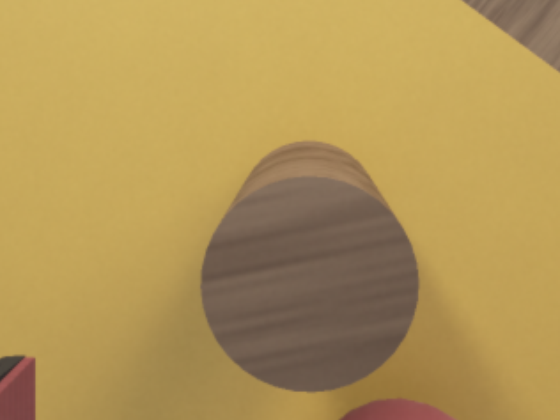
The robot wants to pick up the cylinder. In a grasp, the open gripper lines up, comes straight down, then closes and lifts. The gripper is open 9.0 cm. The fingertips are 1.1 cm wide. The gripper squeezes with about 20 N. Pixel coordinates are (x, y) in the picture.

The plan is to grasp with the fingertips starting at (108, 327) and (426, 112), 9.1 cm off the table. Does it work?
No
